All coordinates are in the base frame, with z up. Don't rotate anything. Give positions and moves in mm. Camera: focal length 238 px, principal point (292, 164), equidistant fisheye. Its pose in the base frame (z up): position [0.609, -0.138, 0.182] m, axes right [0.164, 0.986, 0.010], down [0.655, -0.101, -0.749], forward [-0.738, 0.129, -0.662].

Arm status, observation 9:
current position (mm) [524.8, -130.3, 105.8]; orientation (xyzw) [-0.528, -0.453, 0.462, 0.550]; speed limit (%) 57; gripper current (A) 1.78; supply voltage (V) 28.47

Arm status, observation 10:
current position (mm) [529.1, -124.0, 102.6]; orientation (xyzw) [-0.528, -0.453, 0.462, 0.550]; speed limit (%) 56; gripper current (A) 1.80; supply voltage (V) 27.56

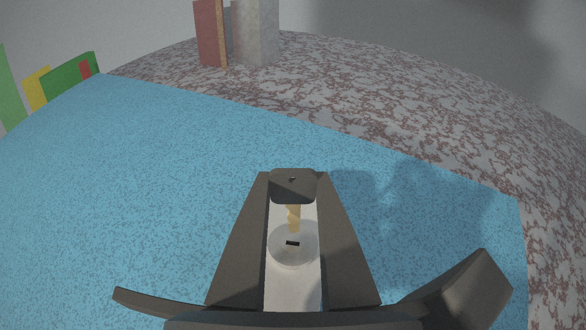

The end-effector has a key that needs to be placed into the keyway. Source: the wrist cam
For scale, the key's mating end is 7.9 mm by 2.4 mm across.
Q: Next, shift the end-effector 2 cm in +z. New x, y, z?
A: [529.1, -124.0, 122.6]
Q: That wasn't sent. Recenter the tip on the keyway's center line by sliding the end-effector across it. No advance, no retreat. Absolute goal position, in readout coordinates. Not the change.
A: [532.4, -124.6, 102.6]
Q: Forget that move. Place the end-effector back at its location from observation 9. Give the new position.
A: [524.8, -130.3, 105.8]
